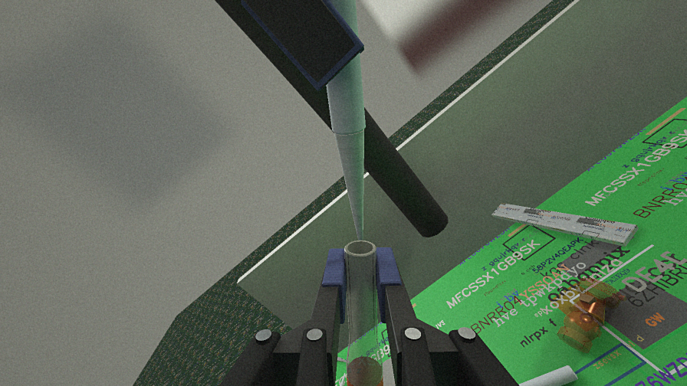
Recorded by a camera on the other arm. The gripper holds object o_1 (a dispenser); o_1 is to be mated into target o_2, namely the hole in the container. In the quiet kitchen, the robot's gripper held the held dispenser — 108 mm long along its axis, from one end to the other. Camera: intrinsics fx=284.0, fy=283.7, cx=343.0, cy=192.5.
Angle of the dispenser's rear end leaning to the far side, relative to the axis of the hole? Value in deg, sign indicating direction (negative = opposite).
-8
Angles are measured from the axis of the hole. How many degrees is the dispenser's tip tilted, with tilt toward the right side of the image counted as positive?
3°
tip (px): (360, 238)
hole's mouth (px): (360, 247)
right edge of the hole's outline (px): (372, 247)
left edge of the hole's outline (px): (347, 247)
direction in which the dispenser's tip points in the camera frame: [0.11, 0.89, 0.43]
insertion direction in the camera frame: [0.05, 0.95, 0.31]
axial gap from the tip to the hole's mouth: 5 mm
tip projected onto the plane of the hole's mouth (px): (360, 249)
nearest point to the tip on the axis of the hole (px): (359, 237)
